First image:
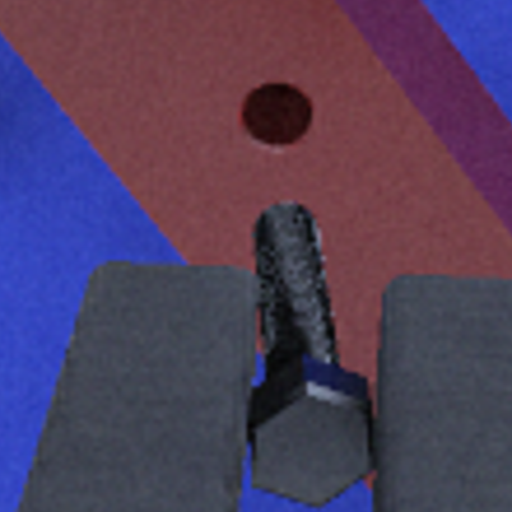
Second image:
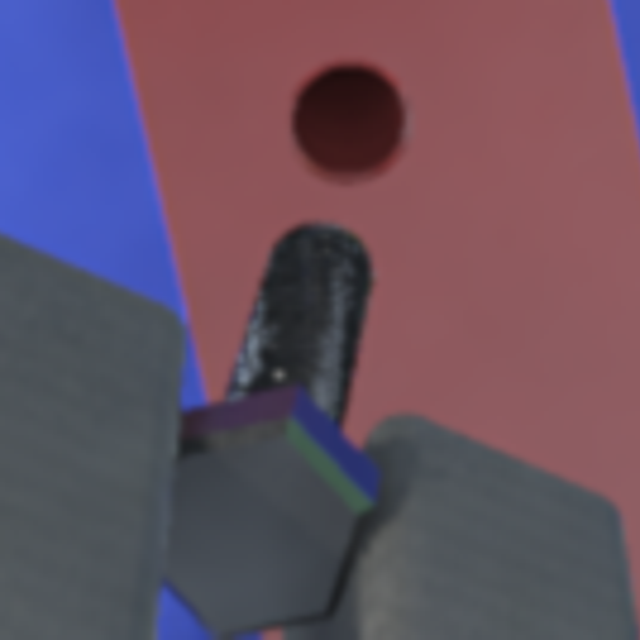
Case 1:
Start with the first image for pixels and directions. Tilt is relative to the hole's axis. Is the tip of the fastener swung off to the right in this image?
No.
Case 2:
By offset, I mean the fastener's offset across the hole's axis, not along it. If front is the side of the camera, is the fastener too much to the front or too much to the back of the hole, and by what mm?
Too much to the front, 1 mm.
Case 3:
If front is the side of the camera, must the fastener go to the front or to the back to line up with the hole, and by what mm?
To the back, 1 mm.
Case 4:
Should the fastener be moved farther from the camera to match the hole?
Yes
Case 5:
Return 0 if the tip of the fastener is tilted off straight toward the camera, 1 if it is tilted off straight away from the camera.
1
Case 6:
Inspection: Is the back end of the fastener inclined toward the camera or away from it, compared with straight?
The back end is inclined 2° toward the camera.
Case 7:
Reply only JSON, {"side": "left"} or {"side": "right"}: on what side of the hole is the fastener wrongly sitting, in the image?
{"side": "right"}
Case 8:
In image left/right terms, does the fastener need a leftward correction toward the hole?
Yes
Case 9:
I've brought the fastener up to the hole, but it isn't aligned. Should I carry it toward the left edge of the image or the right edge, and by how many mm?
The left edge, 2 mm
